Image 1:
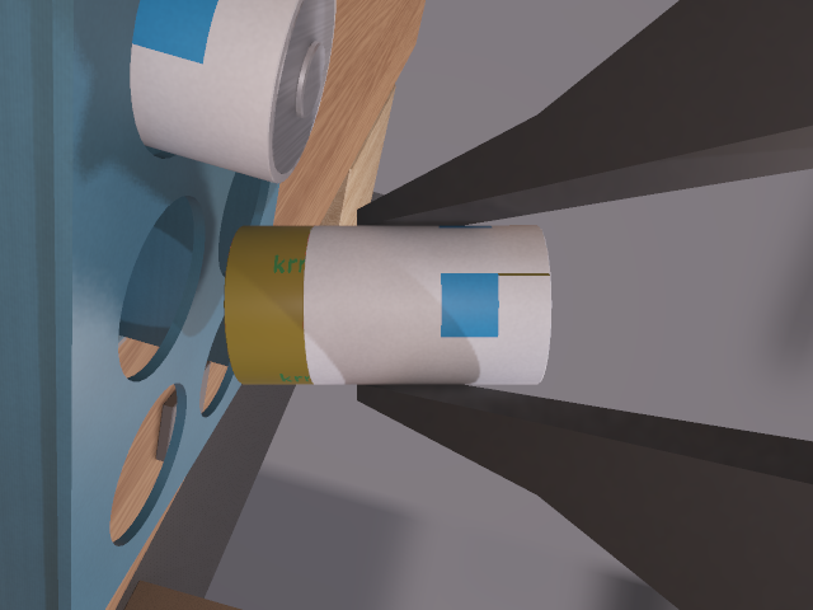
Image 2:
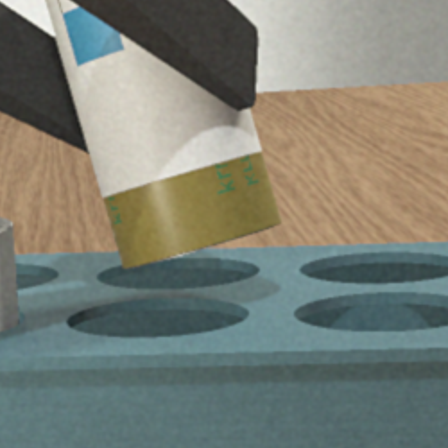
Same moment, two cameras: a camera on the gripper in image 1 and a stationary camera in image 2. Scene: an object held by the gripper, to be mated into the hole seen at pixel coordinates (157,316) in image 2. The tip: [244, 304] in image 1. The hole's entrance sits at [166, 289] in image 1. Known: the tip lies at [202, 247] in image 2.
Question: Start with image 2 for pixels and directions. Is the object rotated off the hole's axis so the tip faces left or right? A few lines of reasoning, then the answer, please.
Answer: Tip at [202, 247]
30 mm back along its center line: [161, 101]
If it were straight, that would be at [196, 96]
The difference has a component of 35.5 px left
At about 5.07 px/mm, that's 35.5 / 5.07 = 7.0 mm
Its rear end leans asin(7.0 / 30) = 13° that way, so its tip points right
Answer: Right

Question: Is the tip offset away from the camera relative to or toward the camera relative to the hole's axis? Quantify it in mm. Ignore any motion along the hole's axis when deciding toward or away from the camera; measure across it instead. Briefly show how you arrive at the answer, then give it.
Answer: Image 2: tip at [202, 247], hole at [157, 316]
Image 1: tip at [244, 304], hole at [166, 289]
Let g be the gap along the axis, d the offset away from image 2's camera, and s the offset to the right in image 2
s ≈ 9.5 mm
In image 2 it looks 13.5 mm out along the axis: 0.98 g + 0.21 d = 13.5
In image 1 it looks -1.3 mm across the axis (down is positive): -0.63 d + 0.78 s = -1.3
Solving: g = 10.8 mm, d = 13.8 mm
Answer: Away, 13.8 mm

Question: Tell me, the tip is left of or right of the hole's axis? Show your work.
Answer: Tip at [202, 247], hole at [157, 316]
Gap along the axis ≈ 10.8 mm
Pushed straight in, it lands at [205, 300]
Its miss has a component of 48.1 px right
Scale that way ≈ 5.07 px/mm
Offset = 48.1 / 5.07 = 9.5 mm
Answer: Right

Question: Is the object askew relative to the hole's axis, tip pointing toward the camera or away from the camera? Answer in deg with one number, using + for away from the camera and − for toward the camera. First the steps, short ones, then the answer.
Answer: If it were straight, the object would be seen about 80° from end-on
It's seen about 89° from end-on
Its rear end leans 89 - 80 = 9° away from the camera, so its tip points toward the camera
Answer: -9
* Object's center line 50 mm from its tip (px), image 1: [483, 304]
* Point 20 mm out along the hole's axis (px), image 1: [270, 319]
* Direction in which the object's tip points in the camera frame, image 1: [-1.00, 0.00, 0.01]
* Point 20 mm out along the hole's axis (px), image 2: [152, 214]
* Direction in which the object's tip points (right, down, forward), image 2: [0.28, 0.96, 0.07]
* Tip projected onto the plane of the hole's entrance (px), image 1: [194, 290]
